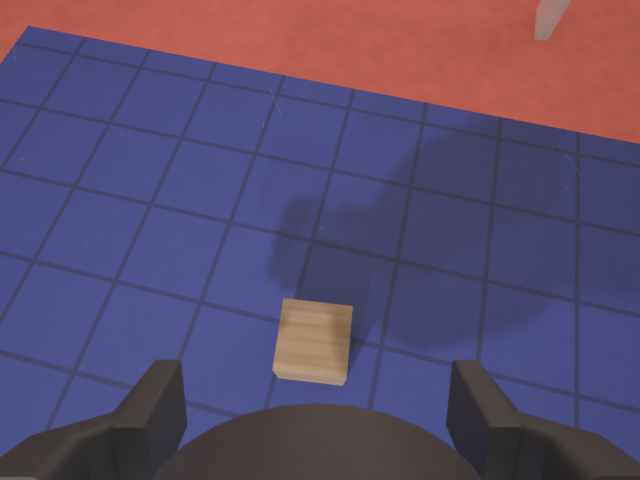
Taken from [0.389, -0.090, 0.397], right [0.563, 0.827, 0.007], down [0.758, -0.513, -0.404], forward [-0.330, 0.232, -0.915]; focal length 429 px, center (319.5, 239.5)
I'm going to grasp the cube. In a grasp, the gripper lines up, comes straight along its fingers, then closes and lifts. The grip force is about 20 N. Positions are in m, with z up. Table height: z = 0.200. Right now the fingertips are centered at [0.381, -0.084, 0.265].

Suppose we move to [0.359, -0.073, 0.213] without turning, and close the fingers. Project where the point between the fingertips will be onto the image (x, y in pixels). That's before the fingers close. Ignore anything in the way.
[309, 340]

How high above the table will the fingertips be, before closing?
0.013 m

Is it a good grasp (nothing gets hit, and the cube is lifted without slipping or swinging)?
Yes
